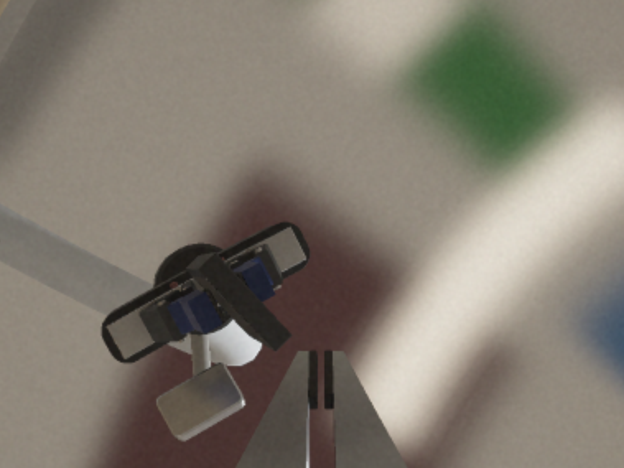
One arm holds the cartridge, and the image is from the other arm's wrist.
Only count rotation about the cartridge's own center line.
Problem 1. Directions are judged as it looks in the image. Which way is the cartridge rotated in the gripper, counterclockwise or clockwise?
Counterclockwise
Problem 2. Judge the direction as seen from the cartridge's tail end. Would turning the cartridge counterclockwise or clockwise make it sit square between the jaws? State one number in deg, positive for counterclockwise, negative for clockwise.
+15
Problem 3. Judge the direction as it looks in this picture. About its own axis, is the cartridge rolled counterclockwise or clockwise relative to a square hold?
Counterclockwise
